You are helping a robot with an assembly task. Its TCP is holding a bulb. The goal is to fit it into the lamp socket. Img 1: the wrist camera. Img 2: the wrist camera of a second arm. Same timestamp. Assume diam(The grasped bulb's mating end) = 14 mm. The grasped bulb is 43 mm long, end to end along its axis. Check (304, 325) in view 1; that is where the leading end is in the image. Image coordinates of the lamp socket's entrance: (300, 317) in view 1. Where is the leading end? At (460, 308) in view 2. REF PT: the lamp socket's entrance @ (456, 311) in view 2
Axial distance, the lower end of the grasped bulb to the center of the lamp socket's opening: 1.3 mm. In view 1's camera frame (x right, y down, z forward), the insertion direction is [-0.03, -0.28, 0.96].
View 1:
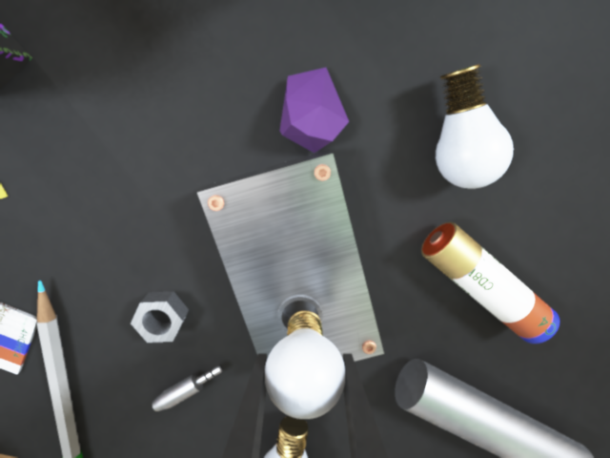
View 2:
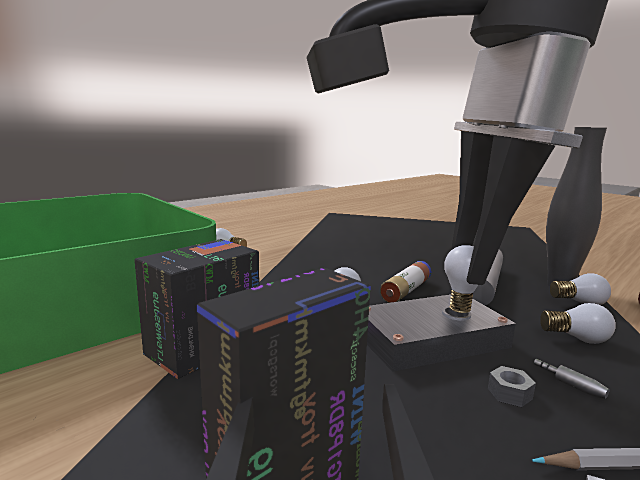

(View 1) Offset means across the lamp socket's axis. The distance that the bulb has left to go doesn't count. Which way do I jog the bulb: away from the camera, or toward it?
toward

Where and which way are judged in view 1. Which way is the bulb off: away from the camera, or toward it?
away

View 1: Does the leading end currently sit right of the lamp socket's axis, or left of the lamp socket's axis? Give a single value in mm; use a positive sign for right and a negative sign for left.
1.8

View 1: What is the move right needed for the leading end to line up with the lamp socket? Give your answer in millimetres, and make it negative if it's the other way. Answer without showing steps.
-1.8

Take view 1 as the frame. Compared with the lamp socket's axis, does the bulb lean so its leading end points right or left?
Right

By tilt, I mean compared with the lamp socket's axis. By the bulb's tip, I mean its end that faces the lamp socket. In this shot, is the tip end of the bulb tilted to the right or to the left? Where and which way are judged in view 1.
It's tilted to the right.
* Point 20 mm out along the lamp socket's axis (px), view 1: (301, 346)
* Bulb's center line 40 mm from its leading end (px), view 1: (304, 395)
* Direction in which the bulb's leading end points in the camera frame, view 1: [0.00, -0.28, 0.96]
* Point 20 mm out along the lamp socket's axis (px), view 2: (460, 283)
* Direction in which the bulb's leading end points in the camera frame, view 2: [-0.02, 0.95, 0.30]
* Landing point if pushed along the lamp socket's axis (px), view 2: (459, 310)
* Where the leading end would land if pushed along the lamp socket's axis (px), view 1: (304, 323)

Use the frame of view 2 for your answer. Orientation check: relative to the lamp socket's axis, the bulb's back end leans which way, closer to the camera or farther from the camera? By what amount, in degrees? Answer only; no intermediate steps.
Closer, 2°
